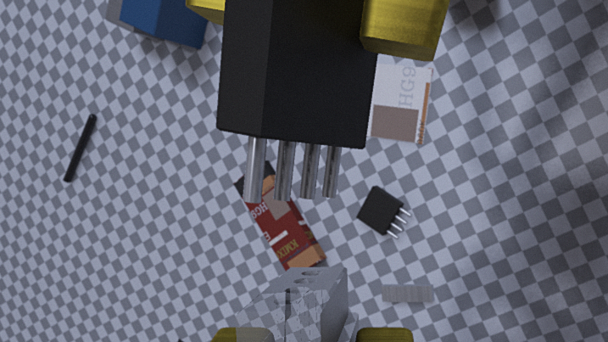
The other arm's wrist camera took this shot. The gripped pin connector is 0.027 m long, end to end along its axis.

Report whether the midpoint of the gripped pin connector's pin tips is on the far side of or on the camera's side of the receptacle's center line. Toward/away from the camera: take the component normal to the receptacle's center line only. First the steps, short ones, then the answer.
Tip at (294, 198), receptacle at (301, 285)
Gap along the axis ≈ 12.3 mm
Pushed straight in, it lands at (299, 292)
Its miss has a component of 7.5 px towards the camera
Scale that way ≈ 1.81 px/mm
Offset = 7.5 / 1.81 = 4.1 mm
Final answer: camera's side
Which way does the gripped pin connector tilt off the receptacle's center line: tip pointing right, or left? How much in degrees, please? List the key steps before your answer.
Tip at (294, 198)
20 mm back along its center line: (313, 32)
If it were straight, that would be at (286, 32)
The difference has a component of 26.3 px right
At about 8.61 px/mm, that's 26.3 / 8.61 = 3.1 mm
Its tail end leans asin(3.1 / 20) = 9° that way, so its tip points left
Final answer: left, 9 deg
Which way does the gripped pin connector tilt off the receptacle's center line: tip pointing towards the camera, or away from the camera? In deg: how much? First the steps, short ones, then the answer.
If it were straight, the gripped pin connector would be seen about 86° from end-on
It's seen about 82° from end-on
Its tail end leans 86 - 82 = 4° towards the camera, so its tip points away from the camera
Final answer: away, 4 deg
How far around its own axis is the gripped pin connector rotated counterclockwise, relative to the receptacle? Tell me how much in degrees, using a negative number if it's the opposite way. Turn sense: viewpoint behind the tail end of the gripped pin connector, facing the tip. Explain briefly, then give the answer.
Across its tip, its midline runs from (288, 197) to (301, 200)
Matched to the receptacle, that would run from (286, 197) to (302, 200)
So it's rolled about 25° clockwise
Final answer: -25
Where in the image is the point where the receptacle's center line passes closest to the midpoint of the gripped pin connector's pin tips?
(297, 196)
